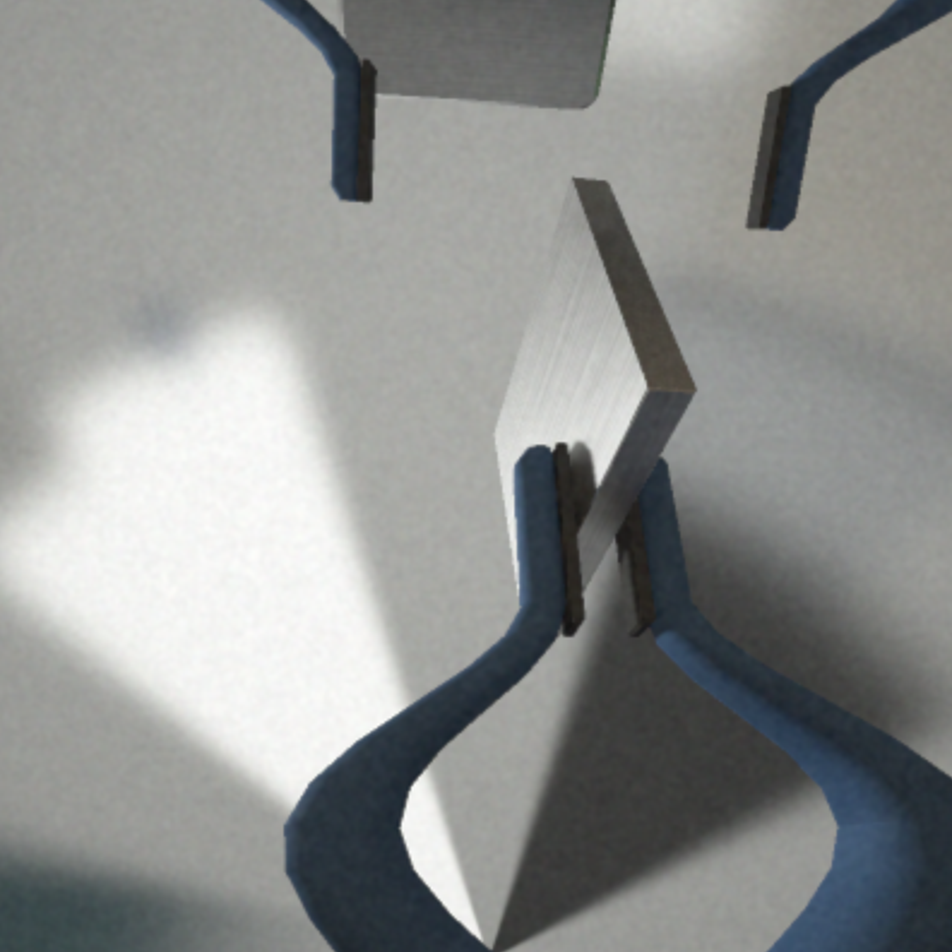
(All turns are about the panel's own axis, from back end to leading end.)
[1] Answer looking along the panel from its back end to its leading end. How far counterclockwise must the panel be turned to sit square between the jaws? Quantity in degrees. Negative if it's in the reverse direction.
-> 7

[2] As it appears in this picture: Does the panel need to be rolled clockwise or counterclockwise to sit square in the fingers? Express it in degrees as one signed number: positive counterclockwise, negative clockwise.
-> 7

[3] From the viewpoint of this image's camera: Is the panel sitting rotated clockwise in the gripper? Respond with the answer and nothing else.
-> yes
